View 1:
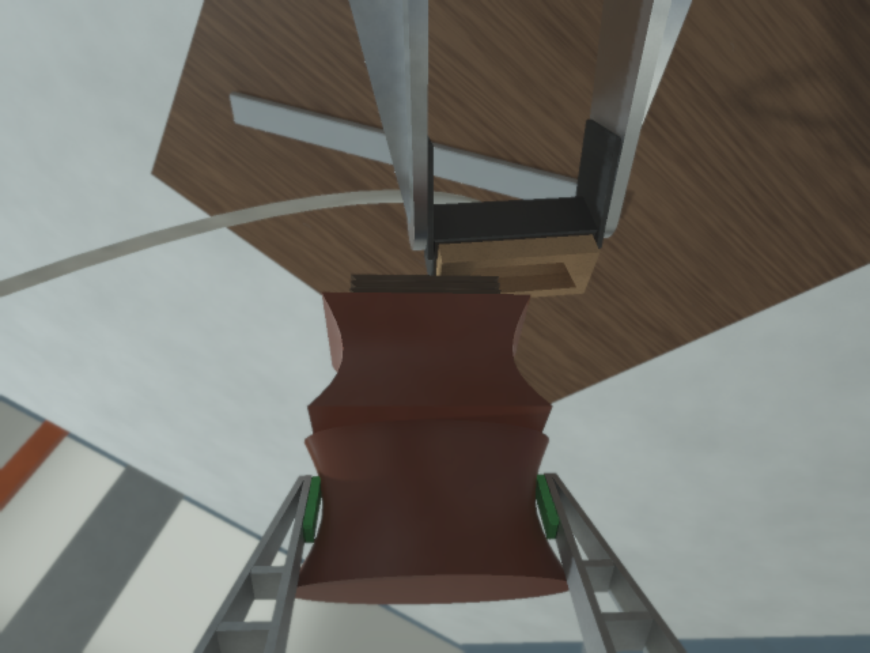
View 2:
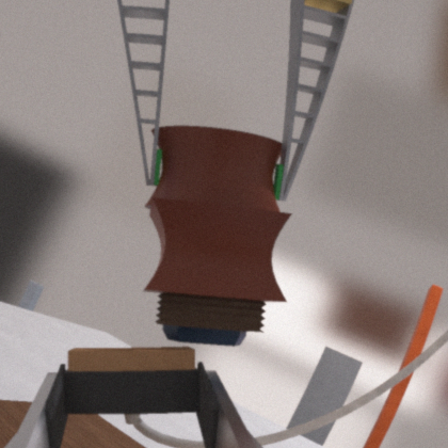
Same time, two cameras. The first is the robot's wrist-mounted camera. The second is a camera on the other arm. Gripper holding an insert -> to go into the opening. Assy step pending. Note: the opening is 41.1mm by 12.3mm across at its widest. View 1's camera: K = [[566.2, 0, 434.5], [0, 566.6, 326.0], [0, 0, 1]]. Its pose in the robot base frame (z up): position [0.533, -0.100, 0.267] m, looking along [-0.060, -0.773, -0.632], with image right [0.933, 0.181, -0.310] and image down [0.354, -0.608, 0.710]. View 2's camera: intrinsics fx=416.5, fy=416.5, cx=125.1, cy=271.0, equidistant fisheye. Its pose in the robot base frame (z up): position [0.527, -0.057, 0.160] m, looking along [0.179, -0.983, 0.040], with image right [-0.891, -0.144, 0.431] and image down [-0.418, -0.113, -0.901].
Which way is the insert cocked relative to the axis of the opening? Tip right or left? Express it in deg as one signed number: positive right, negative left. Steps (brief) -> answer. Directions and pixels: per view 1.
Tip at (423,284)
50 mm back along its center line: (428,436)
If it were straight, that would be at (450,439)
The difference has a component of 19.2 px left
At about 4.15 px/mm, that's 19.2 / 4.15 = 4.6 mm
Its tail end leans asin(4.6 / 50) = 5° that way, so its tip points right
Final answer: +5
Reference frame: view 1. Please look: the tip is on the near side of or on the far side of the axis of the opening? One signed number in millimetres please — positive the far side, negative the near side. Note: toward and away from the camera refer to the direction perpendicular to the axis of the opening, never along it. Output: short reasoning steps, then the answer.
View 1: tip at (423,284), opening at (517,279)
View 2: tip at (205,343), opening at (131,349)
Let g be the gap along the axis, d the offset away from view 1's camera, and s the offset to the right in view 1
s ≈ -27.6 mm
In view 1 it looks -6.7 mm out along the axis: 0.78 g + 0.63 d + 0.06 s = -6.7
In view 2 it looks 1.4 mm out along the axis: 1.0 g + 0.07 d - 0.02 s = 1.4
Solving: g = 1.5 mm, d = -9.9 mm
Final answer: -9.9
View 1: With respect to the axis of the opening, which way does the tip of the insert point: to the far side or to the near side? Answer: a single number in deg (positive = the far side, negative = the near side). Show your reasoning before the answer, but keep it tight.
If it were straight, the insert would be seen about 49° from end-on
It's seen about 46° from end-on
Its tail end leans 49 - 46 = 3° to the near side, so its tip points to the far side
Final answer: +3
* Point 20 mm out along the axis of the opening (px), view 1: (533,331)
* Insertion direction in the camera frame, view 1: [-0.14, -0.79, 0.59]
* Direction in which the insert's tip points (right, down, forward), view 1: [-0.03, -0.77, 0.64]
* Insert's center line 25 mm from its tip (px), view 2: (211,280)
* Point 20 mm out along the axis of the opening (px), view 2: (130,298)
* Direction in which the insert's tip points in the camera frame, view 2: [-0.09, 0.99, -0.07]
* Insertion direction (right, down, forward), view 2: [0.01, 0.99, -0.12]
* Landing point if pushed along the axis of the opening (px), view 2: (205,347)
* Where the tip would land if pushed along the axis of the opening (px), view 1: (422,280)
